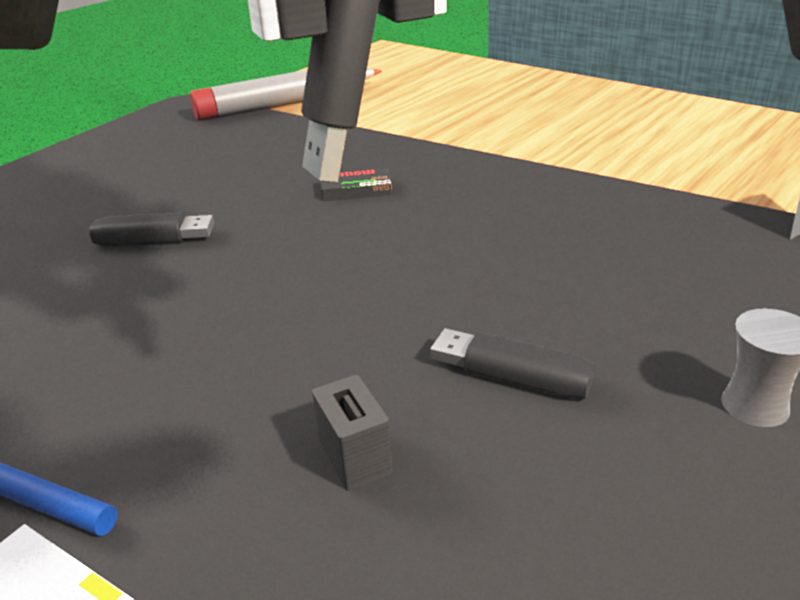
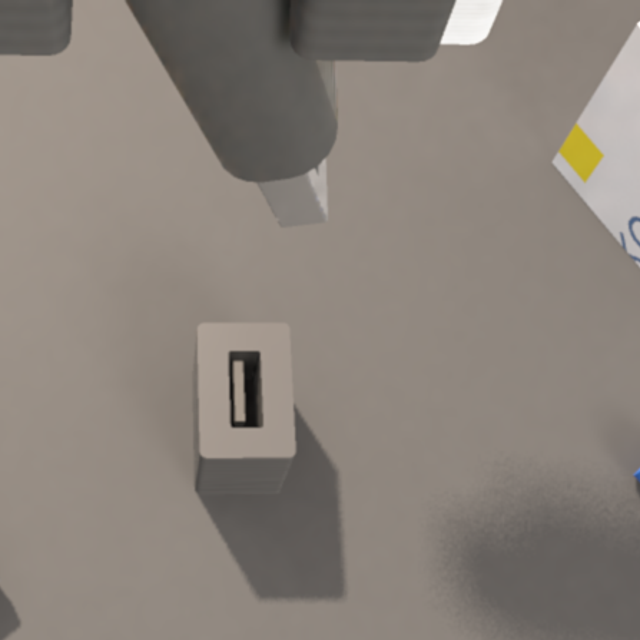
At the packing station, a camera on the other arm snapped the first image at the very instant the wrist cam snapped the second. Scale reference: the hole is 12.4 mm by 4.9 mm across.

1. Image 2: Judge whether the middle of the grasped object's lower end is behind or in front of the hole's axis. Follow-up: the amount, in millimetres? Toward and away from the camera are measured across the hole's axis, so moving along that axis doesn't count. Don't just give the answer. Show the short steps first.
Image 2: tip at (302, 166), hole at (245, 388)
Image 1: tip at (319, 174), hole at (349, 404)
Let g be the gap along the axis, d the offset away from image 2's camera, and s the offset to the right in image 2
s ≈ 0.5 mm
In image 2 it looks 21.5 mm out along the axis: 0.37 g + 0.93 d = 21.5
In image 1 it looks 51.3 mm out along the axis: 0.75 g - 0.66 d - 0.04 s = 51.3
Solving: g = 65.8 mm, d = -3.0 mm
Answer: 3.0 mm in front
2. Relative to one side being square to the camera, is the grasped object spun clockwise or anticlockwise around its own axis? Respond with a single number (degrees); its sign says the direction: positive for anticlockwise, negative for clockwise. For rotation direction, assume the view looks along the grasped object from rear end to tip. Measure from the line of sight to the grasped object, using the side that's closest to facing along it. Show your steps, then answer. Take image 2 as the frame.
Across its tip, its midline runs from (278, 169) to (326, 163)
Square to the camera, that would run from (280, 176) to (324, 155)
So it's rolled about 20° clockwise
Answer: -20
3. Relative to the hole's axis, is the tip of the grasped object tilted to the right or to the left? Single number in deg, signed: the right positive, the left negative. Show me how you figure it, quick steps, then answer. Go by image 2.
Tip at (302, 166)
20 mm back along its center line: (254, 55)
If it were straight, that would be at (336, 26)
The difference has a component of 72.9 px to the left
At about 12.93 px/mm, that's 72.9 / 12.93 = 5.6 mm
Its rear end leans asin(5.6 / 20) = 16° that way, so its tip points to the right
Answer: 16
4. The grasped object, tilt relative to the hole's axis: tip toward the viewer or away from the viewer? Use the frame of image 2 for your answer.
Away
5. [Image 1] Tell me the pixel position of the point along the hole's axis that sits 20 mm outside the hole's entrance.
(342, 345)
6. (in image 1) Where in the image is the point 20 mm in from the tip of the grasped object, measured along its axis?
(334, 83)
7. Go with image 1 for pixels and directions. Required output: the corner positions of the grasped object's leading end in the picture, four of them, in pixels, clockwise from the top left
(301, 166), (320, 168), (338, 183), (318, 181)
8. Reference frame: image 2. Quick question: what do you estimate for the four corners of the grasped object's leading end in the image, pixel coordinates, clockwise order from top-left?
(277, 111), (324, 104), (328, 223), (280, 229)
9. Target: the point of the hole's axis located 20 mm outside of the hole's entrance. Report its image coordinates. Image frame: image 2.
(257, 335)
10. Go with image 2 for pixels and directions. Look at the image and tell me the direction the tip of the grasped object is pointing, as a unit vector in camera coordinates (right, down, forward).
[0.31, 0.21, 0.93]
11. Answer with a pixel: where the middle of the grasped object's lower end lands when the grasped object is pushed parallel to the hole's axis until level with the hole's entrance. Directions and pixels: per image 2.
(244, 407)
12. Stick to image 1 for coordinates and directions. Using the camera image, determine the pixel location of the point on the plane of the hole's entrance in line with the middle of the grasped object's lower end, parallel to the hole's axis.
(345, 398)
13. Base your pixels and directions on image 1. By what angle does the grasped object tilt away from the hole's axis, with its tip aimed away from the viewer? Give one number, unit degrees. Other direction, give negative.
-11
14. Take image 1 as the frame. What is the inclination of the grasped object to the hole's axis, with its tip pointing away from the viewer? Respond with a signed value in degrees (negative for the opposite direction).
-11
